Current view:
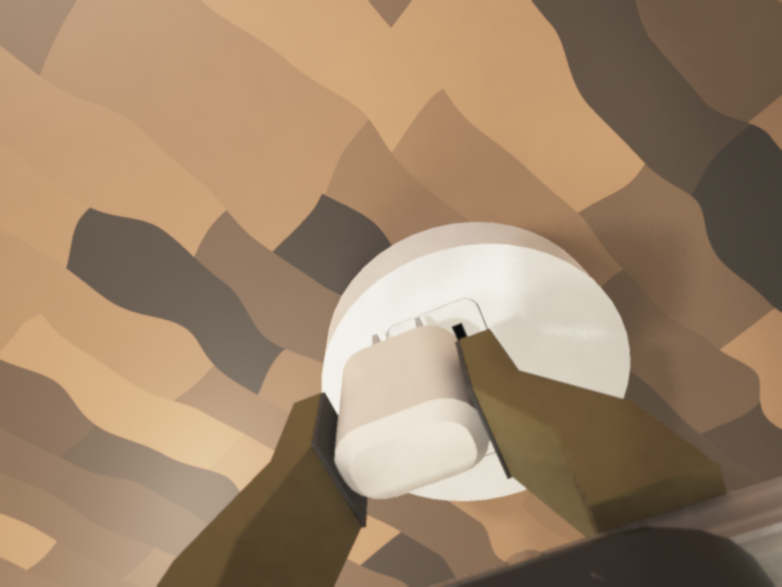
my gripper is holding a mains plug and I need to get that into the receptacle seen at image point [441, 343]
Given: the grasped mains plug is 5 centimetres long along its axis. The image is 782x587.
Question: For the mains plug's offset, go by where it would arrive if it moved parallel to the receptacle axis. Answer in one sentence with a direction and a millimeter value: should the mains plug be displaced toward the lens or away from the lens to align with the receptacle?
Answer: It should be displaced 9.6 mm away from the lens.
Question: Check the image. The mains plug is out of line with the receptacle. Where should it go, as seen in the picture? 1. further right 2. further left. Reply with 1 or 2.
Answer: 1
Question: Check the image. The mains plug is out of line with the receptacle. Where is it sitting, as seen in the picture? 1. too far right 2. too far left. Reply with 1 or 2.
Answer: 2
